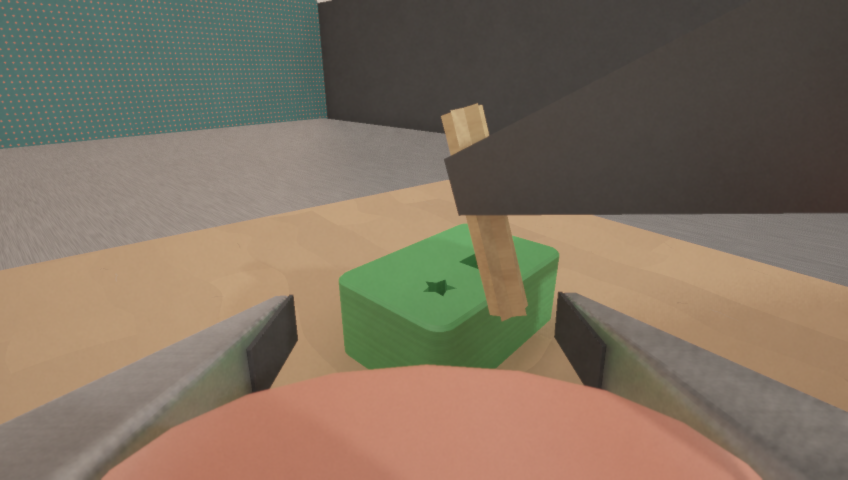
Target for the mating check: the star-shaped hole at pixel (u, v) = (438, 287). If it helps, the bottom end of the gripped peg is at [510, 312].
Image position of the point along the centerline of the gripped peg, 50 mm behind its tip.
[472, 153]
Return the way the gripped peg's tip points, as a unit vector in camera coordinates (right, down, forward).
[0.26, 0.95, 0.17]
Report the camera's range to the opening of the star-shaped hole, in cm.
15.4 cm
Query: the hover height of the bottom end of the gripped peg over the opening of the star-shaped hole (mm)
5 mm
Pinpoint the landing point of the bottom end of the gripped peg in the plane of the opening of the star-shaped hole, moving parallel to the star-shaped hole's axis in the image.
[509, 324]
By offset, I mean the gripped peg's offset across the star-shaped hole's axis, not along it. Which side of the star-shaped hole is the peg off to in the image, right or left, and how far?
Right, 24 mm
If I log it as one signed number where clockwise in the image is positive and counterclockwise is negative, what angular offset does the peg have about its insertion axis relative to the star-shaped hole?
-27°
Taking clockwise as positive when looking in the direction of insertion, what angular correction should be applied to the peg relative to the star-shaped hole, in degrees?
27°
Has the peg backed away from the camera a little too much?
No
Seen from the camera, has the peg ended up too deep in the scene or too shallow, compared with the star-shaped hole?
Too shallow
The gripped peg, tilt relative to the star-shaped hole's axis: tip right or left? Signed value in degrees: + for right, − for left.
16
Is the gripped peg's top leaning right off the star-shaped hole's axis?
No
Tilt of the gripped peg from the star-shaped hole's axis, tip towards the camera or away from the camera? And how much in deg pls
Towards, 10 degrees
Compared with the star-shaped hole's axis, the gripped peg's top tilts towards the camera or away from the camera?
Away
